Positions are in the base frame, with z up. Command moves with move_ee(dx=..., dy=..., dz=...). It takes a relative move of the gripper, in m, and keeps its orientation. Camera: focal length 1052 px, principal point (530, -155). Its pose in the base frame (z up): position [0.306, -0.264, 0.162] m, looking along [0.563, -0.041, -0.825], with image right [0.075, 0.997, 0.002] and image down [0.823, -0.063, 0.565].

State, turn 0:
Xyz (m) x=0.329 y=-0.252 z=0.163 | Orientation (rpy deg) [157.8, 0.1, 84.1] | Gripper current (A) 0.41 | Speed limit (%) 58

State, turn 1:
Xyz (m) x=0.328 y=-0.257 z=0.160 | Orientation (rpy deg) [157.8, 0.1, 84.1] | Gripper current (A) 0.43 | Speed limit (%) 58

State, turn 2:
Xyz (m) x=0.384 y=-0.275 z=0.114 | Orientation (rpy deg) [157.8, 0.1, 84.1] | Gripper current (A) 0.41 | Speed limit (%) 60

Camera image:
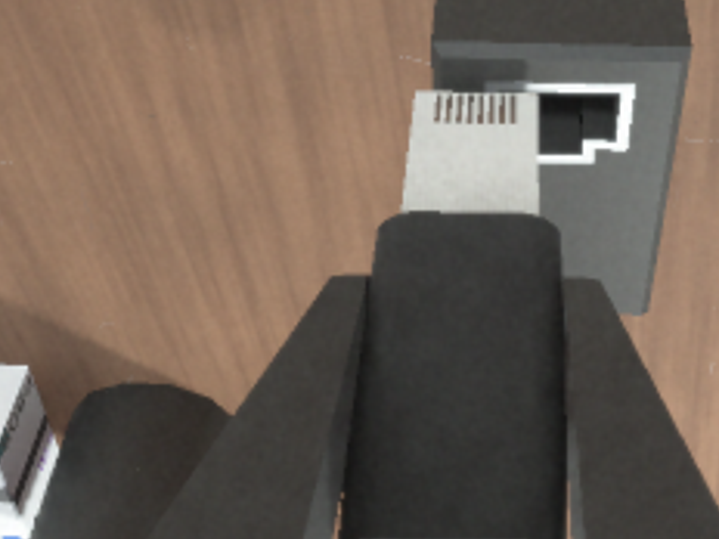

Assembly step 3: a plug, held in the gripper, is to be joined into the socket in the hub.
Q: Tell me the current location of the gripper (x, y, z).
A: x=0.384 y=-0.275 z=0.114

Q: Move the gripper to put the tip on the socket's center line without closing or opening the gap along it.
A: move_ee(dx=0.002, dy=0.008, dz=0.000)

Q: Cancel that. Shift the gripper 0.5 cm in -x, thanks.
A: move_ee(dx=-0.005, dy=0.000, dz=0.000)

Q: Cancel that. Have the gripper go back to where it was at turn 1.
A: move_ee(dx=-0.056, dy=0.018, dz=0.046)
